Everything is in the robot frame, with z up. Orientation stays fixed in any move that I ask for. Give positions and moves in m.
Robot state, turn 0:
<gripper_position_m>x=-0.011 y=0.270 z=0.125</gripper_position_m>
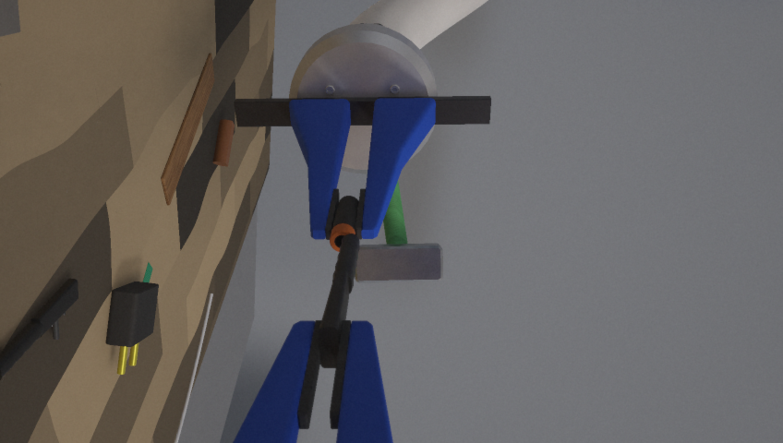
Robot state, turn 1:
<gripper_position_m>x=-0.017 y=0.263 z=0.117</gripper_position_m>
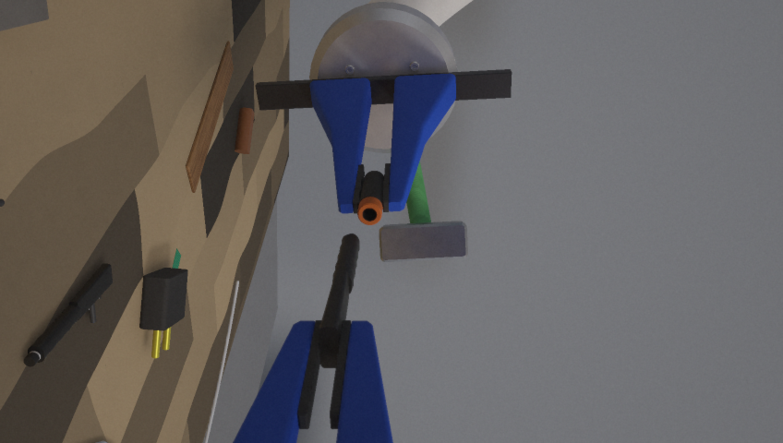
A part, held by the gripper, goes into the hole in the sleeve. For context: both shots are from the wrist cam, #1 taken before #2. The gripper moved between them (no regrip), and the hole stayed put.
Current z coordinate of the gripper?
0.117 m
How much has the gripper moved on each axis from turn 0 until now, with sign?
x=-0.006 y=-0.007 z=-0.008
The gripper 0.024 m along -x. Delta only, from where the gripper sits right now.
x=-0.024 y=0.000 z=0.000
